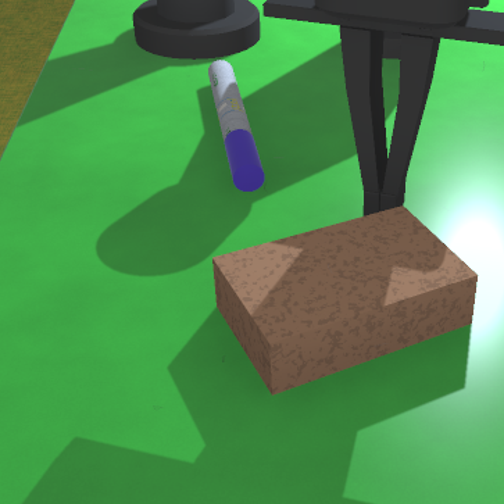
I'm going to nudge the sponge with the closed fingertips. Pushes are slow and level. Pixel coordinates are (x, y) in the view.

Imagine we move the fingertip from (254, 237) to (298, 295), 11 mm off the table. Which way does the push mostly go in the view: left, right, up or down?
down

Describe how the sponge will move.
It slides, and turns counterclockwise by about 25° (seen from above).
